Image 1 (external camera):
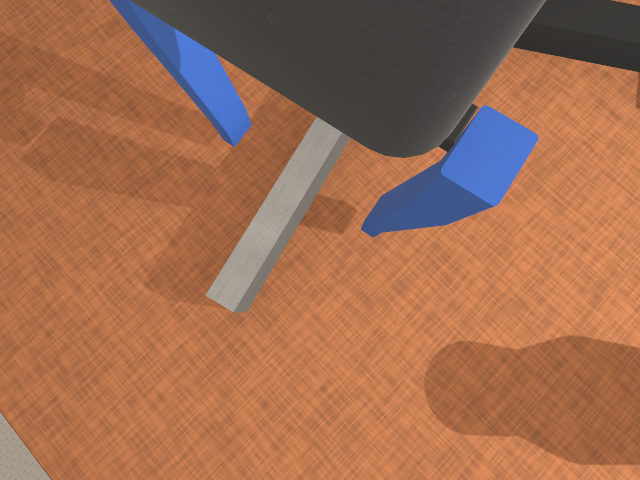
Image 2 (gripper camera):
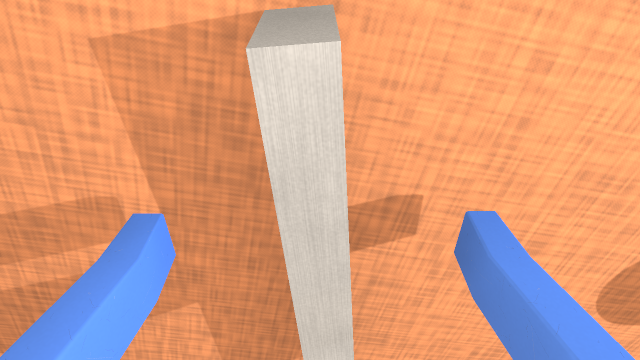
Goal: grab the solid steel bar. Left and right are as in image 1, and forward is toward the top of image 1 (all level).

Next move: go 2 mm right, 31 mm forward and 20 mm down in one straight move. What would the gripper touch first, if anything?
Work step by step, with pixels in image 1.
Path of the gripper's tip: (304, 175) to (309, 140)
Height above the table: 15 mm to -6 mm
After 28 mm, a finger hits the table at (375, 174).
Answer: The table
